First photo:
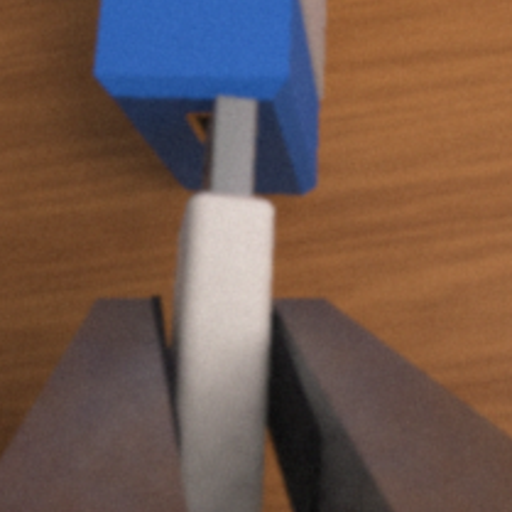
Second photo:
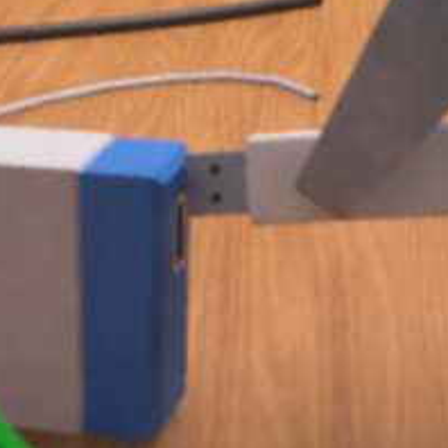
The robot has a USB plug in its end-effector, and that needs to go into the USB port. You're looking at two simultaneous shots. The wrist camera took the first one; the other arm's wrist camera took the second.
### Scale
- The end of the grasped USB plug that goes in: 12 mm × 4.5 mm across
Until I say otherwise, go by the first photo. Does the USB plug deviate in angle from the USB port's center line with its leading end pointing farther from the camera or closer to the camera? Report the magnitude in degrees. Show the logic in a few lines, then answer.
If it were straight, the USB plug would be seen about 74° from end-on
It's seen about 66° from end-on
Its back end leans 74 - 66 = 8° closer to the camera, so its leading end points farther from the camera
Final answer: 8° farther
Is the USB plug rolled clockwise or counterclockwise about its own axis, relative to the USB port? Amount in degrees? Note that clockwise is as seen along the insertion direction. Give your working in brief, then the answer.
Across its leading end, its midline runs from (210, 115) to (249, 119)
Matched to the USB port, that would run from (210, 117) to (249, 117)
So it's rolled about 14° clockwise
Final answer: 14° clockwise
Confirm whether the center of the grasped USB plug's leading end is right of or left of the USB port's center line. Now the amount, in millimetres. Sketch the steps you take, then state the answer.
Leading end at (230, 117), USB port at (221, 129)
Gap along the axis ≈ 1.0 mm
Pushed straight in, it lands at (230, 109)
Its miss has a component of 7.8 px right
Scale that way ≈ 8.44 px/mm
Offset = 7.8 / 8.44 = 0.9 mm
Final answer: 0.9 mm right
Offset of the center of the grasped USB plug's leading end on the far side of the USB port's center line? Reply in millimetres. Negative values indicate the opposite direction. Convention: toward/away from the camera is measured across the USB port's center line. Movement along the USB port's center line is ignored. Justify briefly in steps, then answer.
The first photo: leading end at (230, 117), USB port at (221, 129)
The second photo: leading end at (188, 184), USB port at (179, 233)
Let g be the gap along the axis, d the offset away from the first photo's camera, and s the offset to the right in the first photo
s ≈ 0.9 mm
In the first photo it looks -1.5 mm out along the axis: 0.97 g + 0.26 d = -1.5
In the second photo it looks -9.1 mm across the axis (down is positive): 0.98 d - 0.21 s = -9.1
Solving: g = 0.9 mm, d = -9.1 mm
Final answer: -9.1
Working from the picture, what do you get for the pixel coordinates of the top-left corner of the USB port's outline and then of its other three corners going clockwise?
(193, 115), (234, 116), (247, 143), (209, 142)
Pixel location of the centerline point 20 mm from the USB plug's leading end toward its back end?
(219, 290)
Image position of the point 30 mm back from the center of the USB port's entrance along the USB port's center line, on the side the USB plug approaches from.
(205, 383)
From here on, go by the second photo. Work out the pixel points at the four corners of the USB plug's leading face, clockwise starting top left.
(183, 153), (190, 152), (193, 215), (187, 217)
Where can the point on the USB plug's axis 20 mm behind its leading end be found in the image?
(296, 178)
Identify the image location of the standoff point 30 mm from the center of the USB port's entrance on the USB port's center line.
(341, 247)
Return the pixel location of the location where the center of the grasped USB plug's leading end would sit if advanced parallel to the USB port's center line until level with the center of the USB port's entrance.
(183, 184)
